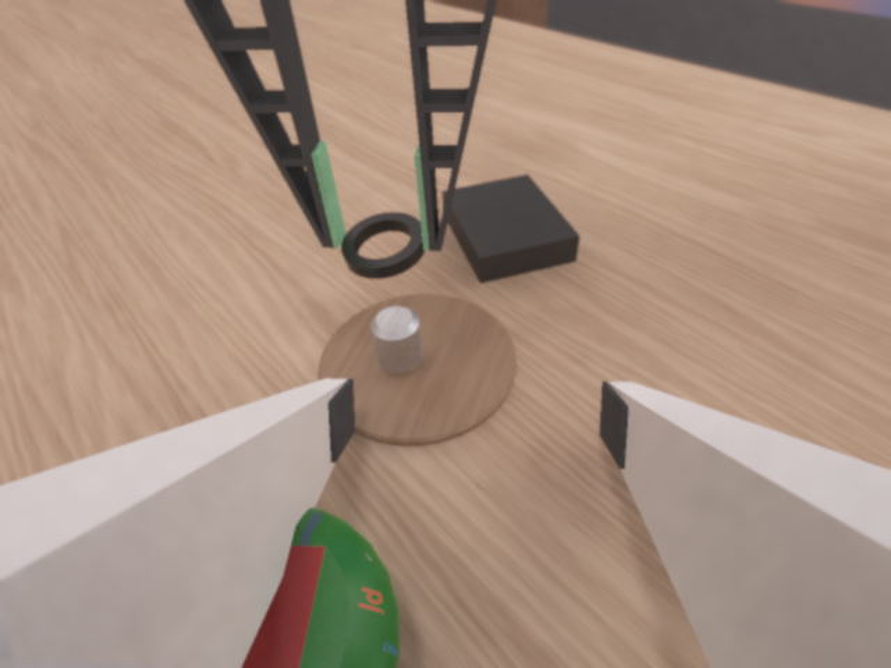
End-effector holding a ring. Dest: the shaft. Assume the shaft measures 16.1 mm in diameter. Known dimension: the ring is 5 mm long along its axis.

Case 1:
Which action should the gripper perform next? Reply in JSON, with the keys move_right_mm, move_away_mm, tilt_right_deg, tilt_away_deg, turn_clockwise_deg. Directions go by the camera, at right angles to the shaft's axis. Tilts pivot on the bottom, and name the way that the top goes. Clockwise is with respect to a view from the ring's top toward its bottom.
{"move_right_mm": -1.0, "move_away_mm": -2.4, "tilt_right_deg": 7, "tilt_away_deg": 4, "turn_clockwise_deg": 0}
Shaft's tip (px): [394, 318]
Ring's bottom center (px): [386, 250]
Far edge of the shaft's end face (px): [392, 306]
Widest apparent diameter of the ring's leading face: 83 px
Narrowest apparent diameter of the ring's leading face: 53 px
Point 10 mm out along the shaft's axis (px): [390, 295]
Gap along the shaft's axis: 2.6 cm
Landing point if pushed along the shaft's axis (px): [396, 313]
